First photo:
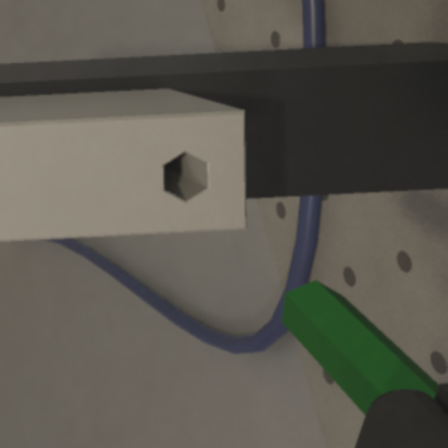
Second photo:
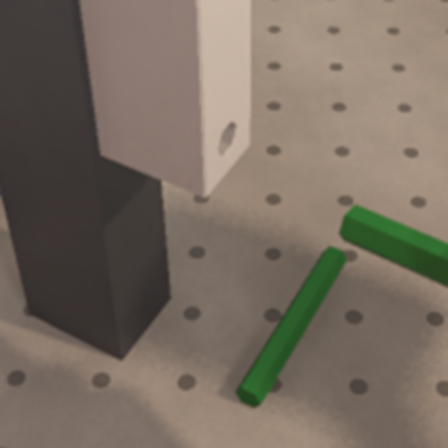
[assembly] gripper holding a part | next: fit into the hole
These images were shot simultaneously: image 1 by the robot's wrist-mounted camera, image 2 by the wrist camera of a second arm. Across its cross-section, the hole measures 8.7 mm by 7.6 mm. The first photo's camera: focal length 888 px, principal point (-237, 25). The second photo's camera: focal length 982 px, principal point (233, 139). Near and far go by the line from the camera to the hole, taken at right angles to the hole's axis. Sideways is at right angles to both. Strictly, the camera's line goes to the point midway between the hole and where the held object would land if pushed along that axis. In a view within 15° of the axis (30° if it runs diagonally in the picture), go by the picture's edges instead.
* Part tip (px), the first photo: (312, 308)
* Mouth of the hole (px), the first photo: (186, 176)
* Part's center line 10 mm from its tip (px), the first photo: (352, 350)
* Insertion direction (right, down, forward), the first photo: [0.00, -0.06, 1.00]
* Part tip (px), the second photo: (349, 222)
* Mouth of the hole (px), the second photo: (227, 139)
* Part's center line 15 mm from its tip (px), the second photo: (413, 250)
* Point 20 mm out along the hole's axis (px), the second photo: (306, 169)
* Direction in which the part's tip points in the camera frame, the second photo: [-0.78, -0.33, 0.53]
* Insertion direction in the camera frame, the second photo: [-0.87, -0.33, 0.37]
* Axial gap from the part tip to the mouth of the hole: 35 mm
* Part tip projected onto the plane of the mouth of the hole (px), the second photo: (205, 165)
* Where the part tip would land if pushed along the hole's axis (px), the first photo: (187, 232)

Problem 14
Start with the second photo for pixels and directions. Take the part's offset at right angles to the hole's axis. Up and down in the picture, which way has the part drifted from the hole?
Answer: Down

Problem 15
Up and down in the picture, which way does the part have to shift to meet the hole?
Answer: Up

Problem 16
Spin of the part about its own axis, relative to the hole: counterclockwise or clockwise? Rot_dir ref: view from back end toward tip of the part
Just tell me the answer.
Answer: Clockwise

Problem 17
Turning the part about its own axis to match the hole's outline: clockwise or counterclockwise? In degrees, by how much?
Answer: 3° counterclockwise

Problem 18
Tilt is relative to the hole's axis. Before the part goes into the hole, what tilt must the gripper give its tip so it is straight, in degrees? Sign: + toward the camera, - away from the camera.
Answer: +10°

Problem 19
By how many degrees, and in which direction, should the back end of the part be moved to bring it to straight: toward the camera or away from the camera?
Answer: 10°, away from the camera

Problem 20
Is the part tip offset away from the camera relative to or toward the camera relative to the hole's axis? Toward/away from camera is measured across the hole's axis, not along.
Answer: Toward

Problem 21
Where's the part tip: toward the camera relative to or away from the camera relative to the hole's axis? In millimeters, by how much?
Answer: 7 mm toward
